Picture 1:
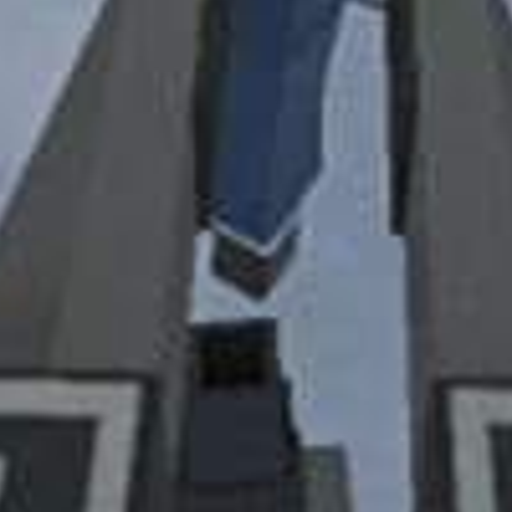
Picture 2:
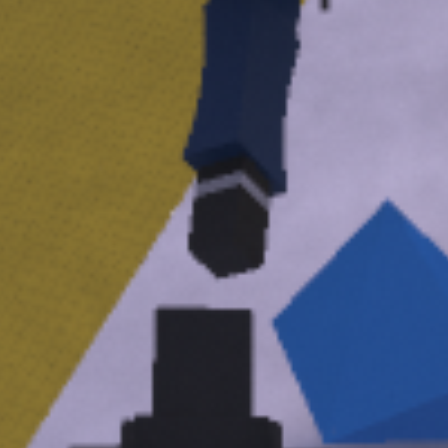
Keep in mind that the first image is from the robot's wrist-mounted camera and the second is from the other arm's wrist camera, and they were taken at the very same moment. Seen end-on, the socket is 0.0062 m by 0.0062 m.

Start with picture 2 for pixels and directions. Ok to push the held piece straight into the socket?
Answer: Not yet. Tilt the held piece's back end 5° left, pivoting on its tip. Turn it 34° counterclockwise, as seen from its back end. Shift the held piece 2 mm left and 2 mm toward the camera. Then slide it straight in.
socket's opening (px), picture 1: [231, 358]
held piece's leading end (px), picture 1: [251, 272]
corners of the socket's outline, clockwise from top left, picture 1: [199, 332], [263, 328], [266, 385], [199, 390]
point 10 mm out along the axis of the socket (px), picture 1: [230, 289]
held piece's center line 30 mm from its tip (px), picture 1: [280, 31]
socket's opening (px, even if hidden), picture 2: [204, 328]
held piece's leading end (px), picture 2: [225, 262]
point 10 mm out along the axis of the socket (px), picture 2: [206, 241]
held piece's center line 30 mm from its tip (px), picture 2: [251, 37]
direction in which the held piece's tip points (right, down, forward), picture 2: [-0.10, 0.91, -0.41]
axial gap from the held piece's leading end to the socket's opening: 9 mm
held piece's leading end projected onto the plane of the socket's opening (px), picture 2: [223, 340]
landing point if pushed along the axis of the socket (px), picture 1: [252, 334]
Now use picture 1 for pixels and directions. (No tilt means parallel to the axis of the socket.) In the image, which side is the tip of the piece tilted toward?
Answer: Left
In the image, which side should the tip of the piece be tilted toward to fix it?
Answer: Right
